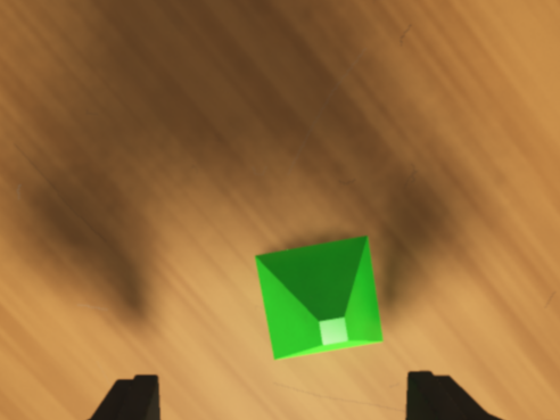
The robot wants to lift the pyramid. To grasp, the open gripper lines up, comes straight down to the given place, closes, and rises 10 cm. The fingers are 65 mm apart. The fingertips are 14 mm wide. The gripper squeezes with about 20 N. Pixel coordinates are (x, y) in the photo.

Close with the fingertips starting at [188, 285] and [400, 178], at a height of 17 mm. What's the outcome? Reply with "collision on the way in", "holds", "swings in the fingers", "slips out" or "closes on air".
closes on air
